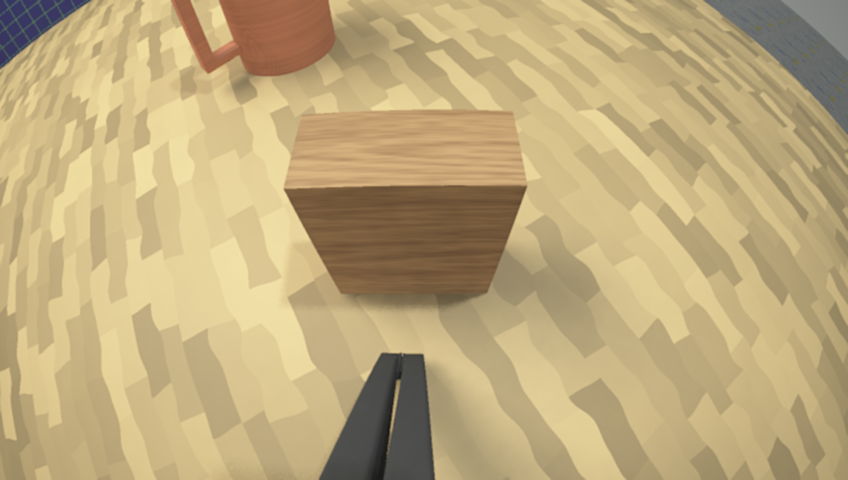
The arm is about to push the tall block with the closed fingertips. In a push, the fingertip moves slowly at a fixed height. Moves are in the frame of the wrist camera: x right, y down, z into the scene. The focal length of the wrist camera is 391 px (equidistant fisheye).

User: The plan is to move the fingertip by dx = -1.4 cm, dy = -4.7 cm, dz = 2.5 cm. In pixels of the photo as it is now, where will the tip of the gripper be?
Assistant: (372, 234)

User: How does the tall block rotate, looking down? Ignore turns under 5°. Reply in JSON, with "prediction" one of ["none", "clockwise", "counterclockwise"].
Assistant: {"prediction": "clockwise"}

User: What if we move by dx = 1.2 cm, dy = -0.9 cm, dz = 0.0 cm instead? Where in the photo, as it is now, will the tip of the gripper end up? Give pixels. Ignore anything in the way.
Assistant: (432, 335)
